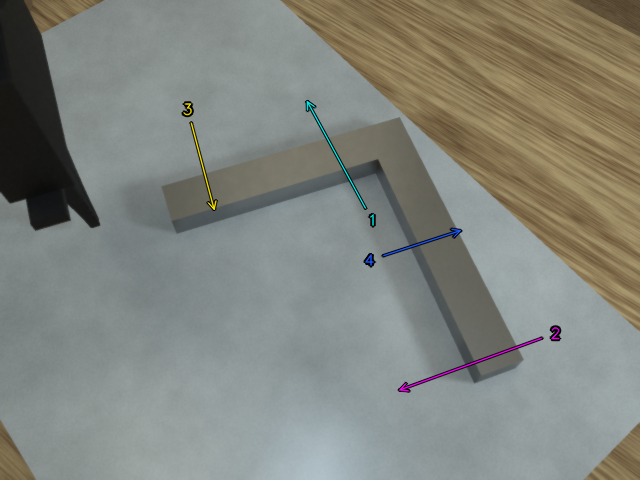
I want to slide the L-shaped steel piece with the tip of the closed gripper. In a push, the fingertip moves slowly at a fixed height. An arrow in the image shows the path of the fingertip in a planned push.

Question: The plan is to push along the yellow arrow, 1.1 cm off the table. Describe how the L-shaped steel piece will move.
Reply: It slides, and turns counterclockwise by about 10° (seen from above).
